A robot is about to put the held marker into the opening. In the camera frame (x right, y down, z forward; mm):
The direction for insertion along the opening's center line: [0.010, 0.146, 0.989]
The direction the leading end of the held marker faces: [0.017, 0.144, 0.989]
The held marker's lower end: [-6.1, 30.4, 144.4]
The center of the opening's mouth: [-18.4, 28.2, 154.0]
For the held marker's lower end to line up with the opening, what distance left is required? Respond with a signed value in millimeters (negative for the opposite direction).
12

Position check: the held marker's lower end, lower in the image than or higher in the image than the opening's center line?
lower

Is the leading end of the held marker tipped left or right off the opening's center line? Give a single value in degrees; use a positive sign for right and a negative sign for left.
0
